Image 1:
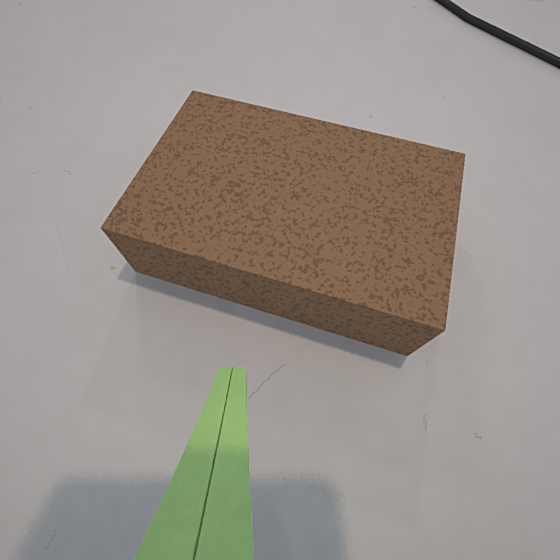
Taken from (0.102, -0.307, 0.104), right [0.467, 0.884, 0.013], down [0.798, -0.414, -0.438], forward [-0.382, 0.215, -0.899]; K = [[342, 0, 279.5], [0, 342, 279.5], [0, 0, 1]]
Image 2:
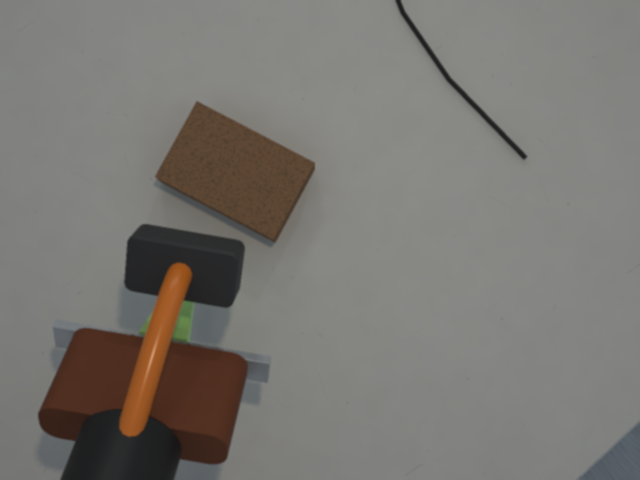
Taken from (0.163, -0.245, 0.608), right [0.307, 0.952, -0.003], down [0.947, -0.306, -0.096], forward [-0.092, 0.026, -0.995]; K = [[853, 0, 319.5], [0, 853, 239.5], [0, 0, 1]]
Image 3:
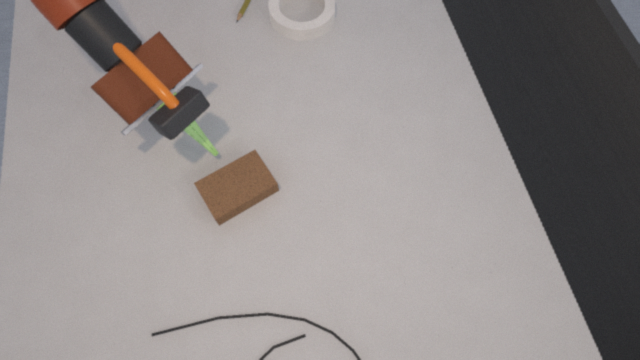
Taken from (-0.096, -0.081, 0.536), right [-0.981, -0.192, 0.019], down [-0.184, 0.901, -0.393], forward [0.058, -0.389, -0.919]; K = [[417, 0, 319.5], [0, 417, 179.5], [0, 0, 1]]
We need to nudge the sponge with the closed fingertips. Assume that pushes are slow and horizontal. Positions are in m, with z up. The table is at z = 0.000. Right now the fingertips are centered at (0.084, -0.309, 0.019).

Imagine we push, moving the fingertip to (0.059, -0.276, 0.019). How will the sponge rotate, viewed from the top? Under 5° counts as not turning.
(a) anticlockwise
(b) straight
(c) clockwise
a

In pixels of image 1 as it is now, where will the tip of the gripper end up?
(301, 246)

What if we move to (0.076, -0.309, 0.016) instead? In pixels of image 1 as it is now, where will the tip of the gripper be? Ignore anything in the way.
(221, 349)
